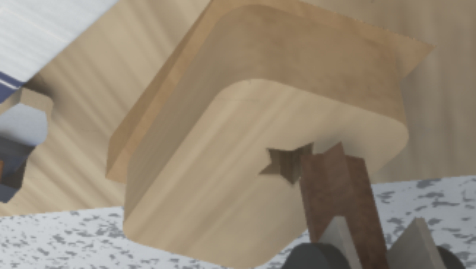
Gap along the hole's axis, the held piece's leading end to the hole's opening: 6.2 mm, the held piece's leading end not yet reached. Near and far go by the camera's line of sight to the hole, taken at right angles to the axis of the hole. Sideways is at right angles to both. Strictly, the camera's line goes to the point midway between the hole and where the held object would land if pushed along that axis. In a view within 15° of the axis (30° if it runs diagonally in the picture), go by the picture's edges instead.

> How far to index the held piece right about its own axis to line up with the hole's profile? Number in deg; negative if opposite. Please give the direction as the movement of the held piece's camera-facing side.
14
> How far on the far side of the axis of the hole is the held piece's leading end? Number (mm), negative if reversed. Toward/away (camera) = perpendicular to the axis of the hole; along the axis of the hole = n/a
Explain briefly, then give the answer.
Leading end at (327, 163), hole at (292, 165)
Gap along the axis ≈ 6.2 mm
Pushed straight in, it lands at (325, 137)
Its miss has a component of 22.5 px toward the camera
Scale that way ≈ 3.47 px/mm
Offset = 22.5 / 3.47 = 6.5 mm
So: -6.5
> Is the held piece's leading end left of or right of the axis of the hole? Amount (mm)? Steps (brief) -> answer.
Leading end at (327, 163), hole at (292, 165)
Gap along the axis ≈ 6.2 mm
Pushed straight in, it lands at (325, 137)
Its miss has a component of 35.3 px right
Scale that way ≈ 5.85 px/mm
Offset = 35.3 / 5.85 = 6.0 mm
So: 6.0 mm right
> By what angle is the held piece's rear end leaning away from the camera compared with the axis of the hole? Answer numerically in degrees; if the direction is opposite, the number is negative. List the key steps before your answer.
If it were straight, the held piece would be seen about 51° from end-on
It's seen about 51° from end-on
Its rear end leans 51 - 51 = 0°
So: 0
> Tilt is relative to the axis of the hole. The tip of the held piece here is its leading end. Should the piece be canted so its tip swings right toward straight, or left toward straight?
Right
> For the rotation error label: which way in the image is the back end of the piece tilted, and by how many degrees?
Right, 5°
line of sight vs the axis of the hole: 51°
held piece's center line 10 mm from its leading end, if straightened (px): (332, 209)
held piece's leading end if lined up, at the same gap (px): (293, 190)
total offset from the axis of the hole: 8.9 mm
